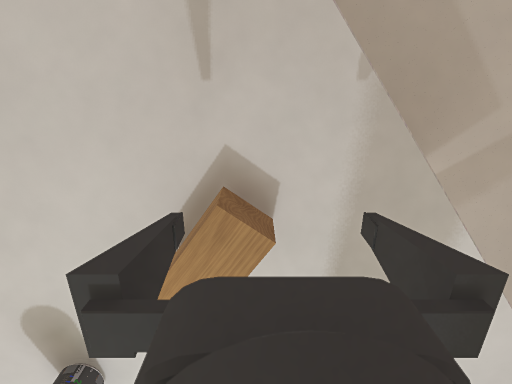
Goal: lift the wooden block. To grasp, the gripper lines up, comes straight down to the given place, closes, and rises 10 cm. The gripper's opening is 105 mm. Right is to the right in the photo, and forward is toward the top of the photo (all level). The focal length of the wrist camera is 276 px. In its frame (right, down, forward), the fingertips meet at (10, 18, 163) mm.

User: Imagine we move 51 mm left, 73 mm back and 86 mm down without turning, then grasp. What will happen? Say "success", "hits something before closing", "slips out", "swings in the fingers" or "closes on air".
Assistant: success
